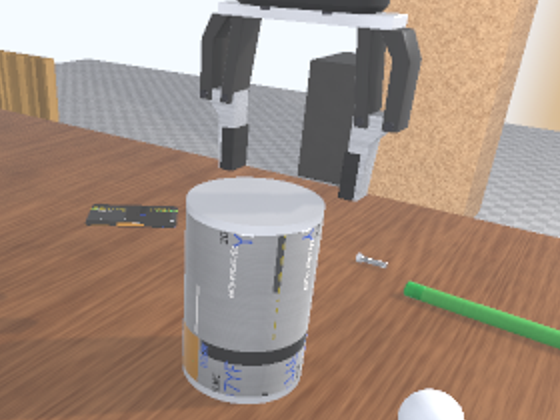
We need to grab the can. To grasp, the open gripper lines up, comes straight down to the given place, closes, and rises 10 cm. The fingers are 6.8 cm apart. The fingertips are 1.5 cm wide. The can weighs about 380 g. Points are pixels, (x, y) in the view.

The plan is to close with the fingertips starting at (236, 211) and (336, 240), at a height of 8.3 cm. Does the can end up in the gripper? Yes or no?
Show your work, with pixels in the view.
Way in: clear.
The fingers overlap it by 2.7 cm from their tips.
They meet a corner or a slope.
That's too steep for friction to hold.
Answer: No
